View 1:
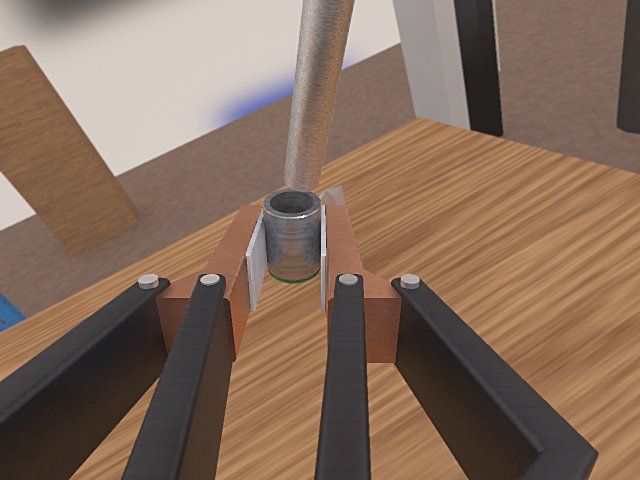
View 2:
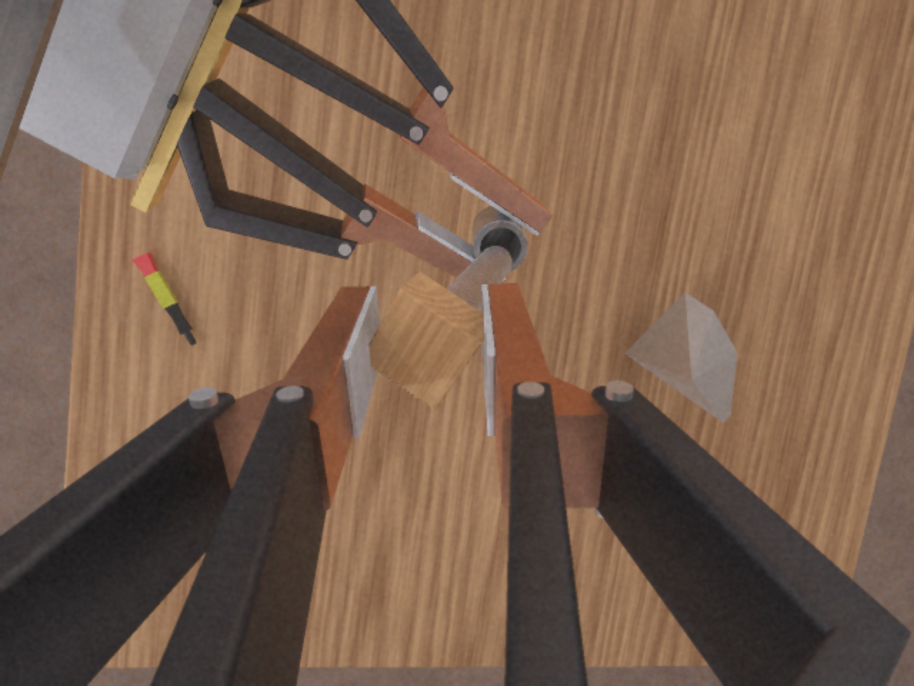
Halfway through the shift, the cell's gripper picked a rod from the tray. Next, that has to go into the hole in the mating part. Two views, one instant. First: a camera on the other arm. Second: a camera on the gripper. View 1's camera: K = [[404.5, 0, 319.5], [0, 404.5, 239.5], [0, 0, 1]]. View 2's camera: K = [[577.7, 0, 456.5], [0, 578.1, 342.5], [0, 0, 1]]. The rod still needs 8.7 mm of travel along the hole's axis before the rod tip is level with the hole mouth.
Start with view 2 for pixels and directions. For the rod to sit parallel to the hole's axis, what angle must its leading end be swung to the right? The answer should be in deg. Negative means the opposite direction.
-15
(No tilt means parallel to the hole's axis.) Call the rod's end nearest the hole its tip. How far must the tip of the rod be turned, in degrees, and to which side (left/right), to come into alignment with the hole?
15 degrees, left
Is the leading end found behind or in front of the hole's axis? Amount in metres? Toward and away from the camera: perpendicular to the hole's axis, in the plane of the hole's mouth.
behind, 0.002 m
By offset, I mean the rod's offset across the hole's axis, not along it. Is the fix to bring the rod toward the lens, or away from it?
Toward the lens, 2 mm.
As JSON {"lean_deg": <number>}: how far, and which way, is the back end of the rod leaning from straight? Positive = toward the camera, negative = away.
{"lean_deg": 5}
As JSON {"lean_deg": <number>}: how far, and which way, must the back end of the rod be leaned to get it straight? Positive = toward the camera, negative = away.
{"lean_deg": -5}
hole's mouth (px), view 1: (292, 202)
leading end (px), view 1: (301, 179)
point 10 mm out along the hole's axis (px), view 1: (291, 175)
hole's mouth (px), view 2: (500, 247)
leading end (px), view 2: (496, 261)
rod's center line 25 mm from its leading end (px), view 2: (479, 281)
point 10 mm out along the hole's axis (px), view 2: (502, 255)
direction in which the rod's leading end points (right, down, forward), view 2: [0.28, -0.38, 0.88]
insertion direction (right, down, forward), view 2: [0.01, -0.41, 0.91]
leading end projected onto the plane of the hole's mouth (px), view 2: (494, 255)
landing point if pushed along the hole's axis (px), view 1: (302, 202)
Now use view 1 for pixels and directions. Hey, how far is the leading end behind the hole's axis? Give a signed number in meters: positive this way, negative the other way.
0.000
